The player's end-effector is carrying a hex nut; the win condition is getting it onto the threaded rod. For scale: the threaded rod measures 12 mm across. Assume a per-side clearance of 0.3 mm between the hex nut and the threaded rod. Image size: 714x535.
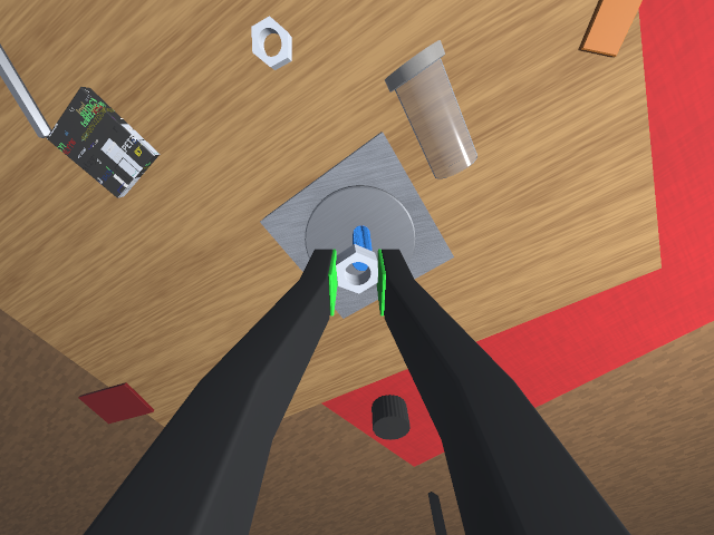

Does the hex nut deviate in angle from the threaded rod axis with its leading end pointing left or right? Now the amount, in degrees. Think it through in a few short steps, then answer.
Leading end at (355,264)
10 mm back along its center line: (357,273)
If it were straight, that would be at (355,273)
The difference has a component of 1.8 px right
At about 2.14 px/mm, that's 1.8 / 2.14 = 0.8 mm
Its tail end leans asin(0.8 / 10) = 5° that way, so its leading end points left
So: 5 degrees left
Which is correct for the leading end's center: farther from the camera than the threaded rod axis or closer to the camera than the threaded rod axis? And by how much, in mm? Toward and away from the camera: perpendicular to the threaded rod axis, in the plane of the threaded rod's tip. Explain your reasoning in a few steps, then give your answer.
Leading end at (355,264), threaded rod at (362,261)
Gap along the axis ≈ 10.8 mm
Pushed straight on, it lands at (356,255)
Its miss has a component of 6.7 px closer to the camera
Scale that way ≈ 1.69 px/mm
Offset = 6.7 / 1.69 = 4.0 mm
So: 4.0 mm closer
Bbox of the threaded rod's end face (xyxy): [351, 252, 373, 271]
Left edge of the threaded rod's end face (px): (351,262)
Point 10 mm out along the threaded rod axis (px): (362,270)
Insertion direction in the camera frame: [0.00, -0.45, 0.89]
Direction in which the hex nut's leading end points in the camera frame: [-0.08, -0.46, 0.88]
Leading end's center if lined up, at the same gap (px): (362,271)
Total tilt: 5 degrees
